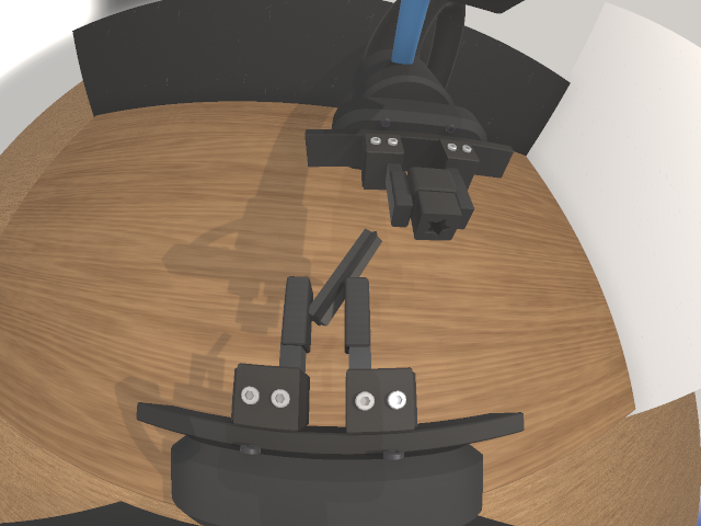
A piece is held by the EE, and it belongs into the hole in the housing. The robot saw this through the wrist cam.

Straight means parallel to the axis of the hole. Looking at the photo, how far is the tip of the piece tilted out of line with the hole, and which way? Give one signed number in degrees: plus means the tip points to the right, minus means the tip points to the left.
29°
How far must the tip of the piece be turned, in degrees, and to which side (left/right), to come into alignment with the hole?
29 degrees, left
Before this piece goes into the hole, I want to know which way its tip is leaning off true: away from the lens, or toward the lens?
Away from the lens
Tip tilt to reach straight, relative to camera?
10° toward the camera.
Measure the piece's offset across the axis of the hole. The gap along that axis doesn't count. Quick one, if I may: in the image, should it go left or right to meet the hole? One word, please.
right
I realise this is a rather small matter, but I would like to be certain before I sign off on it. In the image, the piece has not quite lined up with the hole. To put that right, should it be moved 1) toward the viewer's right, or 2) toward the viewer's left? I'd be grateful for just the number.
1
